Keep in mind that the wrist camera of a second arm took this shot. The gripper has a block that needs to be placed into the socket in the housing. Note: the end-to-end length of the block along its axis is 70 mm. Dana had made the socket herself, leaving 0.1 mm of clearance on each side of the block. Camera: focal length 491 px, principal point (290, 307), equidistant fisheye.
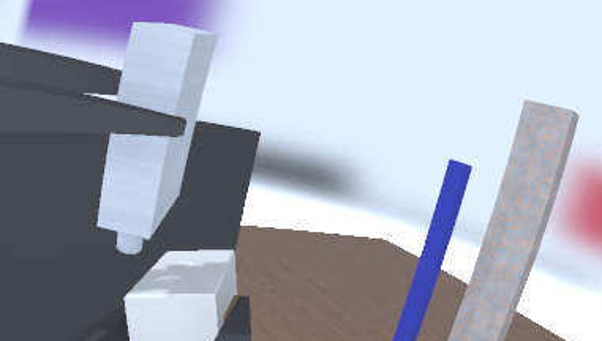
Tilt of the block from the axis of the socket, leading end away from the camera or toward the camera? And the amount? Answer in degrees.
Away, 16°
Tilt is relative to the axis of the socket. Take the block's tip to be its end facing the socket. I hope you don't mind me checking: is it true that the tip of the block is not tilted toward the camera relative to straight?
Yes
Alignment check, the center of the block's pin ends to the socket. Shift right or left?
Right
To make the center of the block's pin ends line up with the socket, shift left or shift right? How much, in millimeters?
Right, 12 mm
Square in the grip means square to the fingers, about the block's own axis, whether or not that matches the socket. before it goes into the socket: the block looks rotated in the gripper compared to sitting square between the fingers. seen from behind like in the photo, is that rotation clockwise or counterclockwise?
clockwise
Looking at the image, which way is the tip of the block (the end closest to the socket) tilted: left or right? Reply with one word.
left
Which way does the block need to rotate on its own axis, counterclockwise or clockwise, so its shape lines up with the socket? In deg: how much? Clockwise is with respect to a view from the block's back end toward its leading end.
0°
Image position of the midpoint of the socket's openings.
(173, 272)
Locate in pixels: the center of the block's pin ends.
(137, 237)
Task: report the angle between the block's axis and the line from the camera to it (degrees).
63°
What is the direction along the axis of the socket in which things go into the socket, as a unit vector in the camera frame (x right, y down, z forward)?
[0.01, 0.94, 0.35]
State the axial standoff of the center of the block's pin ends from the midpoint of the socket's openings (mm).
14 mm
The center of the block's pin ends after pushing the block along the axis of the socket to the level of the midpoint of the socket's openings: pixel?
(140, 276)
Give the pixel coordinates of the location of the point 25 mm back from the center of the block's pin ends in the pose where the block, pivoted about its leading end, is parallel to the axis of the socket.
(131, 163)
